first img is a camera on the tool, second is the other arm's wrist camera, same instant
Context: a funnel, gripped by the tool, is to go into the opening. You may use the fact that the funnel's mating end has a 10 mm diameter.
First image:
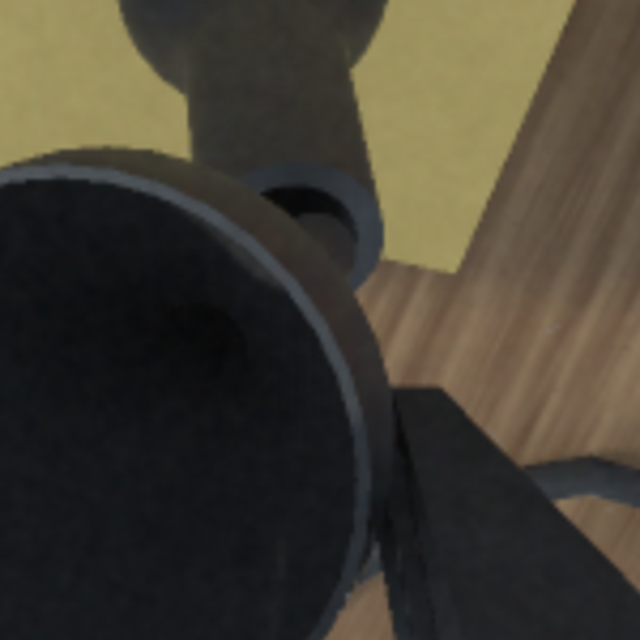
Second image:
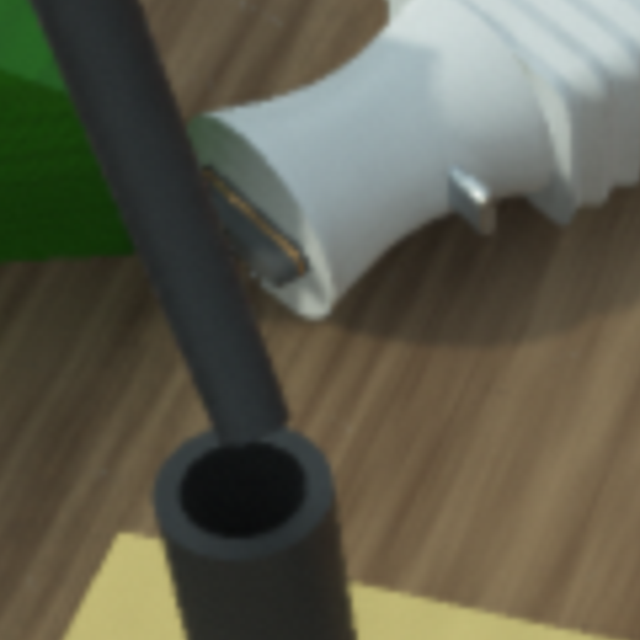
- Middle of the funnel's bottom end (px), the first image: (315, 252)

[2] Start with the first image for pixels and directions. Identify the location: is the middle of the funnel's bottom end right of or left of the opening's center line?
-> Right

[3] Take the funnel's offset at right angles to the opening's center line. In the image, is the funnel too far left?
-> No
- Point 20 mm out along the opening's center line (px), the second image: (216, 351)
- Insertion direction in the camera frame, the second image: [0.03, 0.54, 0.84]
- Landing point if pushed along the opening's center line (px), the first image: (310, 217)
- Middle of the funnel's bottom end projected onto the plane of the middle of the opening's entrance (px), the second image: (262, 468)
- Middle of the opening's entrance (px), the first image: (291, 240)
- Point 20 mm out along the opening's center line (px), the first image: (309, 361)

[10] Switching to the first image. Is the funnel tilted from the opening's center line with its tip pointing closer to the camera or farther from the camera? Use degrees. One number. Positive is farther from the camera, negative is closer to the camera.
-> 28

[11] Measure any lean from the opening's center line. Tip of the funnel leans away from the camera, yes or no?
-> Yes

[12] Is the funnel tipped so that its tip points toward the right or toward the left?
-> Its tip points toward the right.

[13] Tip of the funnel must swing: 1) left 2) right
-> 1
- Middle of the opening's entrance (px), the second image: (243, 489)
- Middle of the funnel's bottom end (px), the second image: (254, 428)

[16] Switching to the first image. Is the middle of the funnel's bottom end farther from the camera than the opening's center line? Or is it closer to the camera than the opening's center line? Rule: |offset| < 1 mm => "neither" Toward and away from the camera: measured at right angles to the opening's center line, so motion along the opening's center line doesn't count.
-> Closer

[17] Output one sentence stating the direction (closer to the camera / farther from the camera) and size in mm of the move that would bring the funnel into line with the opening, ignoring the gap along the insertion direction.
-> Move it 2 mm farther from the camera.
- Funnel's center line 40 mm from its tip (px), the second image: (103, 47)

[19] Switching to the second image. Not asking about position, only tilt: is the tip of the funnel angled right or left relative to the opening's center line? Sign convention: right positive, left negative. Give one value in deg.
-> 11

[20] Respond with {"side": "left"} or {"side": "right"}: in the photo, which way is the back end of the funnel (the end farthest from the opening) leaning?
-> {"side": "left"}

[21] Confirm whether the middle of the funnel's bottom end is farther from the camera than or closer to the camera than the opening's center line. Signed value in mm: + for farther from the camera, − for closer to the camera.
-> 2

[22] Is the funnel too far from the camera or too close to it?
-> Too far from the camera, by 2 mm.
